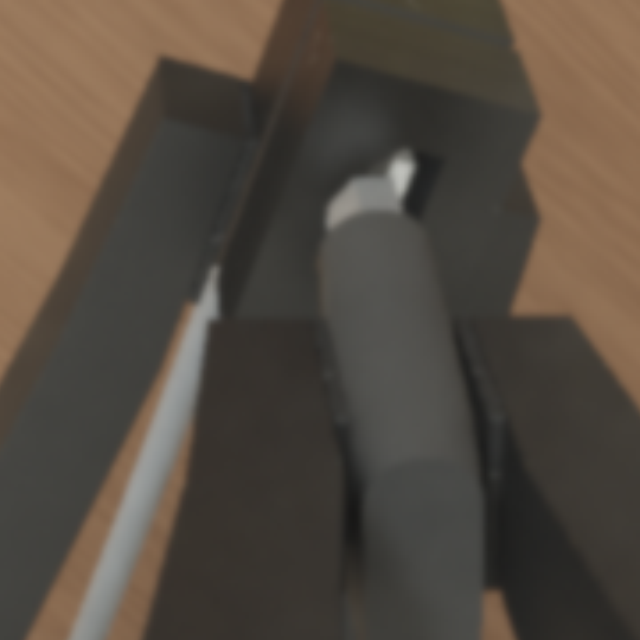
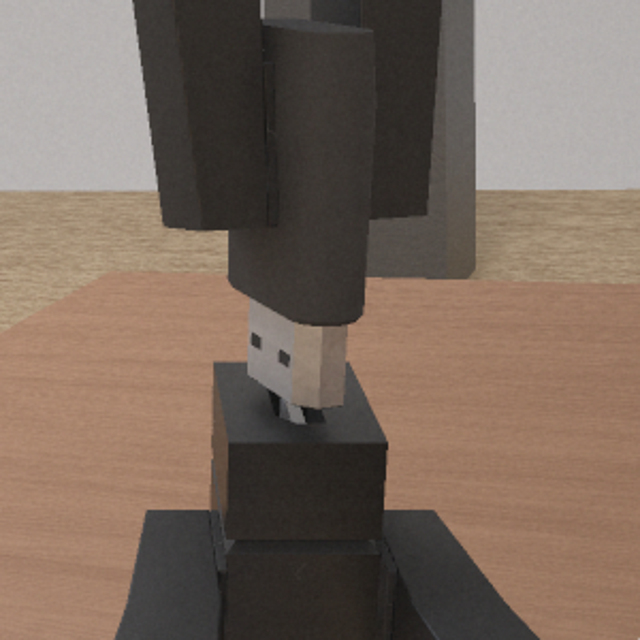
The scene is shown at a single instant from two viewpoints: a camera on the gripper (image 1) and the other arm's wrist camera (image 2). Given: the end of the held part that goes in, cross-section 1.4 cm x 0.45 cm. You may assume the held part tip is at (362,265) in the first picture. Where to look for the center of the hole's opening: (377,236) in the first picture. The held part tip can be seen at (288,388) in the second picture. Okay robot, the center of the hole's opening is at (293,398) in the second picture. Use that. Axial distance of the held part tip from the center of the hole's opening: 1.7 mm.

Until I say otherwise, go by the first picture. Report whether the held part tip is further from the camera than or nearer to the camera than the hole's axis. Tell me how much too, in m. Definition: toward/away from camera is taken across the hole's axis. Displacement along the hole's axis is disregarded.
0.0010 m further
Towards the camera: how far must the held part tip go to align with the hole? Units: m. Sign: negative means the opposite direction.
0.0010
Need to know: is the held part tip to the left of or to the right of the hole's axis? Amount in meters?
0.0014 m left
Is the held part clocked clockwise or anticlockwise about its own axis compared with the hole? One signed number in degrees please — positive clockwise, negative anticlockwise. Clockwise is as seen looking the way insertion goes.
-21
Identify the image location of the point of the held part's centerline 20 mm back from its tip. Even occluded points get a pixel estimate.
(394,434)
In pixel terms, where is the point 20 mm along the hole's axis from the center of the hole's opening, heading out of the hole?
(411,401)
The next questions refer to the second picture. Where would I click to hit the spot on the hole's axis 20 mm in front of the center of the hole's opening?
(302,202)
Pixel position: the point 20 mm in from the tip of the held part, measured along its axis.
(296,188)
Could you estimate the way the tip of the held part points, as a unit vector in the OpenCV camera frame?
[0.00, 0.94, 0.34]
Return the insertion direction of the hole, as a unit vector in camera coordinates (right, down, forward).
[0.00, 0.94, 0.34]
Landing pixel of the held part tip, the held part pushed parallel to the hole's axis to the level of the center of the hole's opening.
(288,403)
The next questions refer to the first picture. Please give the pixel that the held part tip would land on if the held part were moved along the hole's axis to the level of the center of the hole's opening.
(359,252)
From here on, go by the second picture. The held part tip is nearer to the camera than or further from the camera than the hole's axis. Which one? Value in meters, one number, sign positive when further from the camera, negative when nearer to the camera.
-0.0016
